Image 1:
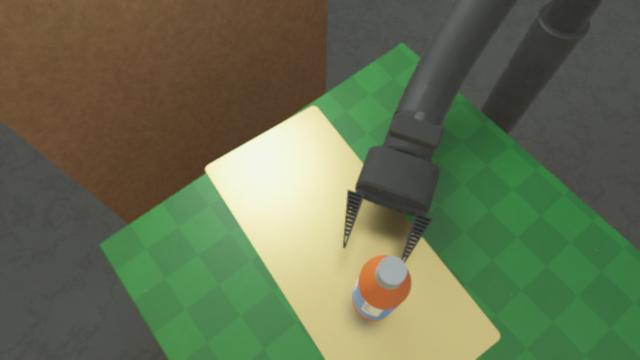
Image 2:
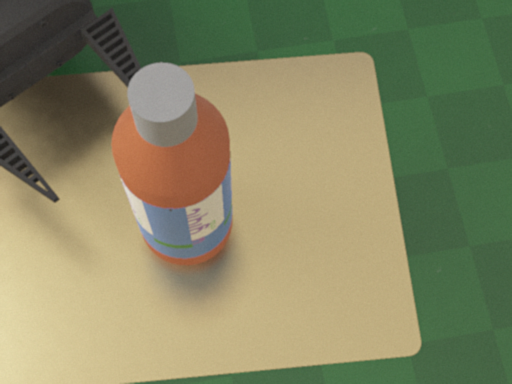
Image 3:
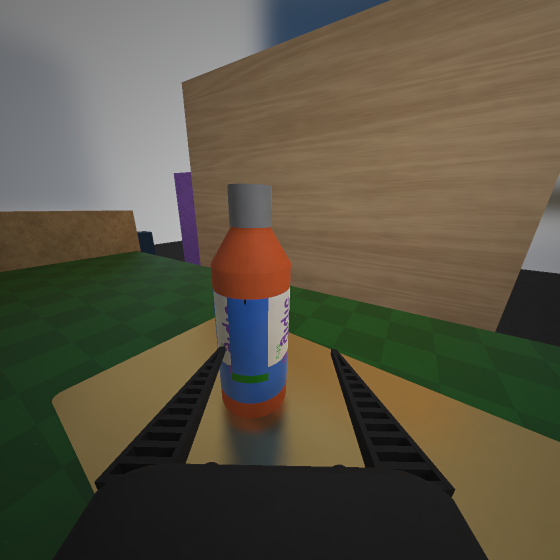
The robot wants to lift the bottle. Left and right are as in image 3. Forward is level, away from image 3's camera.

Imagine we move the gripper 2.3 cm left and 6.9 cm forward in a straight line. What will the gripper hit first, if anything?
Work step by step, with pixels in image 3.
Path of the gripper's tip: [278, 350] to [254, 303]
Height above the table: 6.6 cm to 6.6 cm
After 1.2 cm, a finger hits the bottle at [223, 336].
Answer: The bottle
